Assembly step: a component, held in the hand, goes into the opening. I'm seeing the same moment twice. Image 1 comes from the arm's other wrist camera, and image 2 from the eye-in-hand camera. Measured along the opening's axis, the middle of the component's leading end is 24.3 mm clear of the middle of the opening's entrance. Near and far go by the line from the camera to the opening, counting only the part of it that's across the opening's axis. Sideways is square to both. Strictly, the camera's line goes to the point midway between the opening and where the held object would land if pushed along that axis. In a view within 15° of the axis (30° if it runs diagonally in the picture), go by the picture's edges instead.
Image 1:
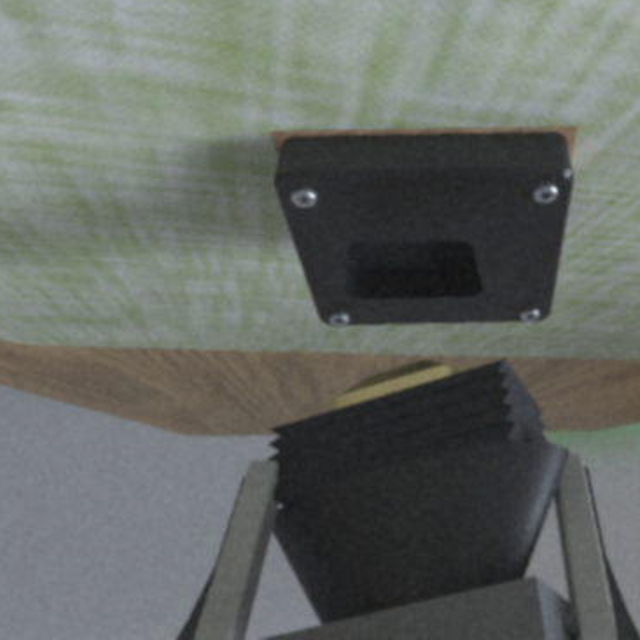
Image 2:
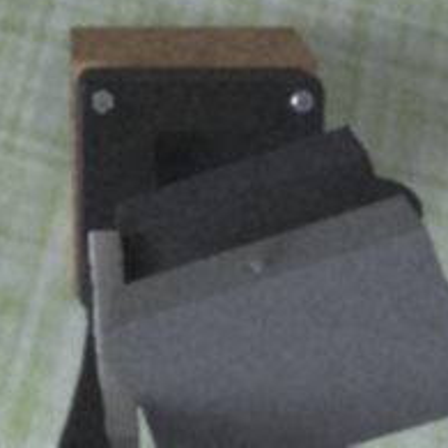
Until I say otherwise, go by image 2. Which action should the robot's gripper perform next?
Tilt the component's rear end 6° to the right, pivoting on its tip. Roll it 21° clockwise, as seen from its rear end. Shift the component 2 mm to the left and 3 mm further from the camera. Then slide it straight in.
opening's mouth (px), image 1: [411, 271]
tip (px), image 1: [408, 380]
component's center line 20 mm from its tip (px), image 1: [413, 479]
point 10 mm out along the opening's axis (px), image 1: [410, 310]
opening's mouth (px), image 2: [220, 178]
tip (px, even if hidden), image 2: [245, 201]
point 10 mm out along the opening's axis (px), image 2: [229, 194]
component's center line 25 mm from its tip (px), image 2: [264, 263]
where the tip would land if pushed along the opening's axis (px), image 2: [221, 162]
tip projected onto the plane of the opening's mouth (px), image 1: [412, 280]
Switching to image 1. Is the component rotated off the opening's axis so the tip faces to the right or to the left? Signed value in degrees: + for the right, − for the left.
-5
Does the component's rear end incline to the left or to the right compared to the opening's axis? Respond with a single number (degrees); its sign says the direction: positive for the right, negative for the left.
5
